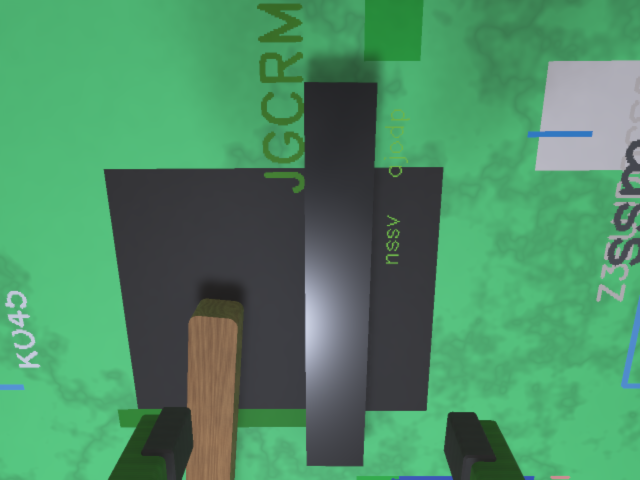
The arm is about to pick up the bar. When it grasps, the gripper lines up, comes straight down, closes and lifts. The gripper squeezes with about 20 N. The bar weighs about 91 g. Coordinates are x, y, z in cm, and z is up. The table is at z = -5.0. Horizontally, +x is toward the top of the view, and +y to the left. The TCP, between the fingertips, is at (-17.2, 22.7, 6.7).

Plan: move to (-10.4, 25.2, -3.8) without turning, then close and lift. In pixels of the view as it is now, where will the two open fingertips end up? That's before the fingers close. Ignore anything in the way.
(184, 134) and (343, 136)

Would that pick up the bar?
No.
